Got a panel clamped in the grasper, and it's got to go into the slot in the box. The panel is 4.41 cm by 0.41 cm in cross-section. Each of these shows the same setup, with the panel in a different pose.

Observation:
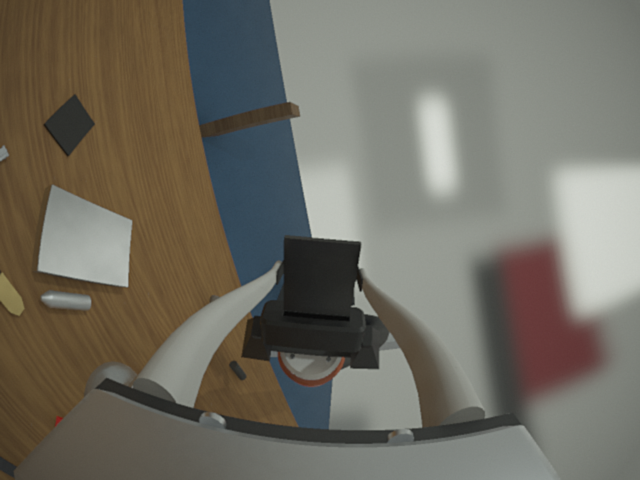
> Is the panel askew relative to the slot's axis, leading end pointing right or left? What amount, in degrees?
0 deg

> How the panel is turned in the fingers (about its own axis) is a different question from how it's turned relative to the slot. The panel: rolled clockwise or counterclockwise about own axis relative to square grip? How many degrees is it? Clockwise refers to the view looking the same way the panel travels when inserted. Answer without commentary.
0 deg

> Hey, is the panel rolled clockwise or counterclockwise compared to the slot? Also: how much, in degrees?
0 deg
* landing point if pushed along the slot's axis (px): (316, 316)
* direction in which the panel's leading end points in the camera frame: [-0.08, 0.90, 0.43]
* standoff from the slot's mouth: 4.5 mm

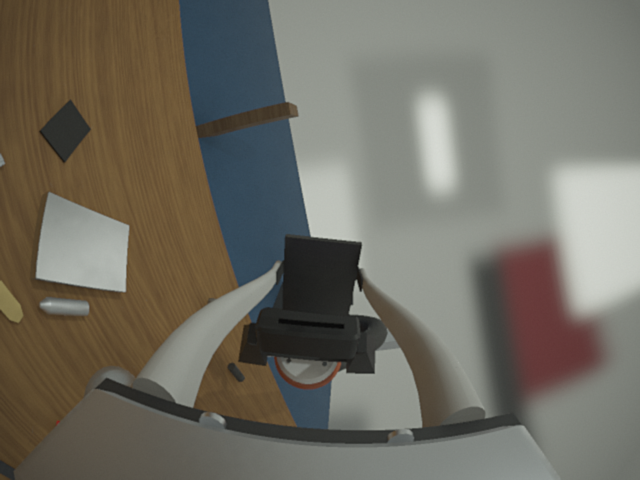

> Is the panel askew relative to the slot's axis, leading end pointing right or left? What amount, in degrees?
left, 1 deg

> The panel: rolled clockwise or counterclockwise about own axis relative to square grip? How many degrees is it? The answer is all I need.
0 deg

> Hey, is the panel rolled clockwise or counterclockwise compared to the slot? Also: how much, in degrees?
0 deg
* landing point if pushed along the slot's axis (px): (314, 322)
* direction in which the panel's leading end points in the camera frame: [-0.10, 0.91, 0.41]
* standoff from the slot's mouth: 10.0 mm

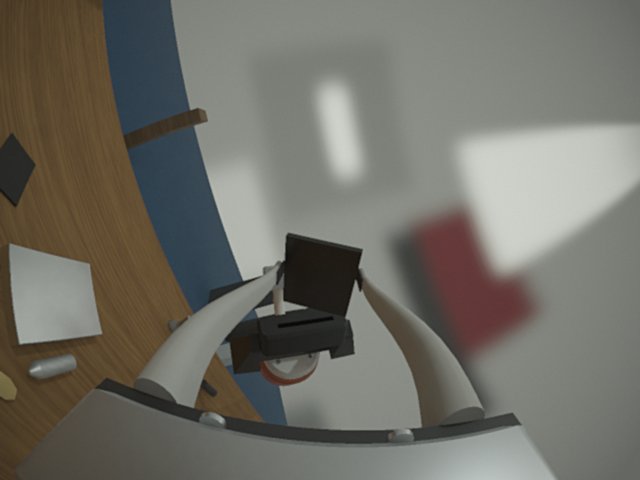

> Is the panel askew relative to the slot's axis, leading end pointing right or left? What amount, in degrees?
left, 3 deg

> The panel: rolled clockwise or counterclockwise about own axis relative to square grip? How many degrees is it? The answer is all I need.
clockwise, 10 deg

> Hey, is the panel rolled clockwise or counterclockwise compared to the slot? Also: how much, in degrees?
clockwise, 30 deg
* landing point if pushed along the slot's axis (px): (312, 337)
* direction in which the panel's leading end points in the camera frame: [-0.12, 0.84, 0.53]
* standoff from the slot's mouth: 29.9 mm

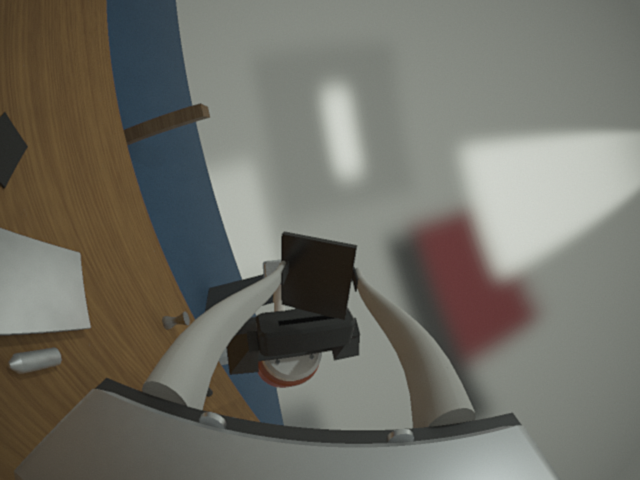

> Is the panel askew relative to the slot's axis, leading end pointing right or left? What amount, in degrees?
right, 1 deg

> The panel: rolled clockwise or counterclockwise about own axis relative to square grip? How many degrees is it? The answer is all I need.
clockwise, 13 deg

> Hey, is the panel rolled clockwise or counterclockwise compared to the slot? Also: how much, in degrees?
clockwise, 32 deg
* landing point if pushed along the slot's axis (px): (311, 326)
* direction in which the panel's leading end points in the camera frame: [-0.08, 0.90, 0.43]
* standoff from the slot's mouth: 14.6 mm

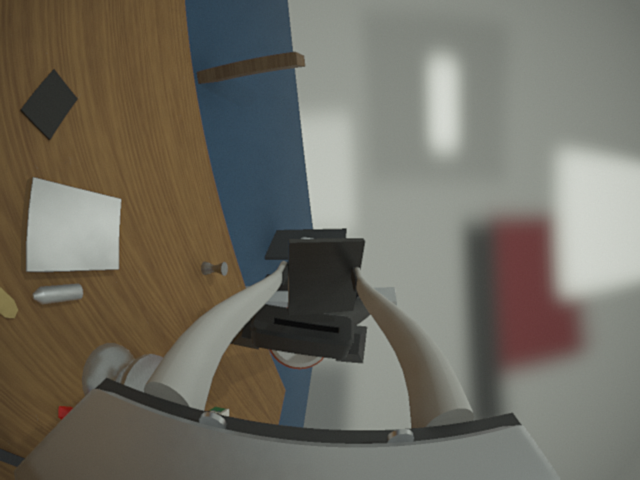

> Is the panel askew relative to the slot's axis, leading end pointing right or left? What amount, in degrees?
right, 6 deg

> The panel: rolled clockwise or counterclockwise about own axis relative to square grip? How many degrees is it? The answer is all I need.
counterclockwise, 13 deg

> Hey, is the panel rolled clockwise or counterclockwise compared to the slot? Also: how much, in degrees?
counterclockwise, 13 deg
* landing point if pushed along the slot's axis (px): (318, 321)
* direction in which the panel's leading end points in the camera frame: [-0.08, 0.90, 0.43]
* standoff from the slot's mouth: 11.7 mm

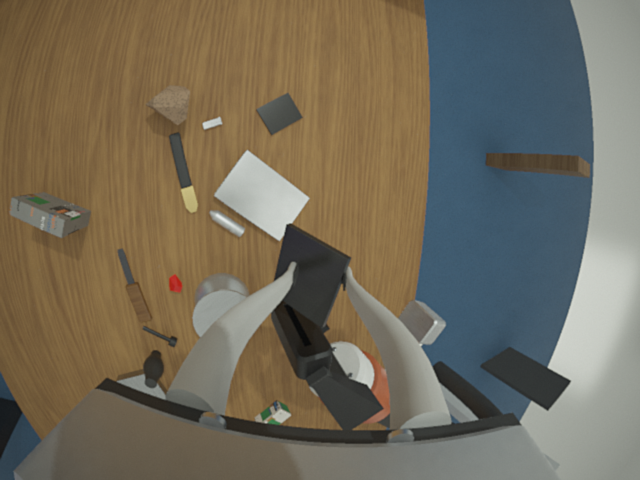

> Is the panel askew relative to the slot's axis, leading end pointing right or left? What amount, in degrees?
left, 11 deg

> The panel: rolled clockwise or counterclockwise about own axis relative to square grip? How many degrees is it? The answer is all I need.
clockwise, 32 deg

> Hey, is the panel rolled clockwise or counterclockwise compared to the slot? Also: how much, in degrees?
counterclockwise, 32 deg
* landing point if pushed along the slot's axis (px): (297, 326)
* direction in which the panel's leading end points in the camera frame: [-0.26, 0.86, 0.43]
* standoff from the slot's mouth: 16.9 mm

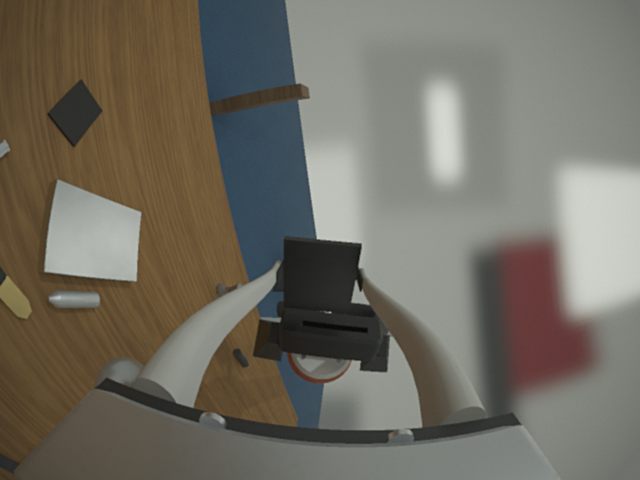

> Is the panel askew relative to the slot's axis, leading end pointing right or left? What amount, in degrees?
right, 2 deg

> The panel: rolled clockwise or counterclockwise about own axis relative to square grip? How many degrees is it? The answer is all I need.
0 deg

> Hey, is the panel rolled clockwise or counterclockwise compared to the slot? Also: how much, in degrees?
counterclockwise, 1 deg
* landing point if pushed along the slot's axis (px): (315, 318)
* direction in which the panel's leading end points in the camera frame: [-0.08, 0.87, 0.49]
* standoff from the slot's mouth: 9.4 mm

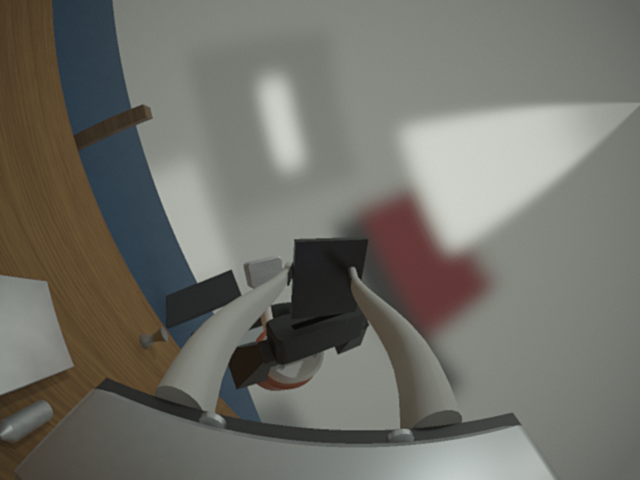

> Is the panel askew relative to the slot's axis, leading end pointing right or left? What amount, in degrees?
0 deg

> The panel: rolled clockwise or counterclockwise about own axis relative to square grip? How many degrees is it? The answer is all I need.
counterclockwise, 19 deg

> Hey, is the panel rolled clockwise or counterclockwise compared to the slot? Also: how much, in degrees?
clockwise, 13 deg
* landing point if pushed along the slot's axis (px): (322, 322)
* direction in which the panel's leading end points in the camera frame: [-0.09, 0.93, 0.36]
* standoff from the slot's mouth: 7.8 mm
